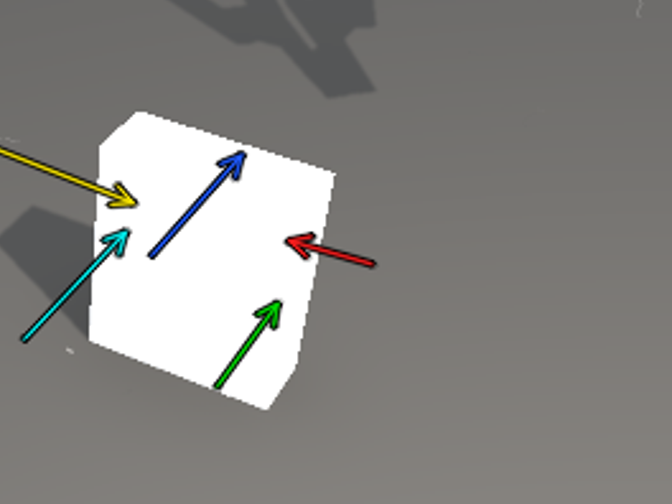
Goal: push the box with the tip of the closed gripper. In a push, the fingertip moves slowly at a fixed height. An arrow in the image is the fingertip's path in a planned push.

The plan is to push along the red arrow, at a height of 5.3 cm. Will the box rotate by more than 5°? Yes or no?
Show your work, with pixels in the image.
The push goes from (372, 264) to (289, 240).
In the image, it goes mostly left.
The center of mass is at (203, 262). Projected to the push's height, it's at (208, 218).
The push's line passes through the center of mass.
Pushing left, through the center of mass, slides it with almost no turn.
Answer: No
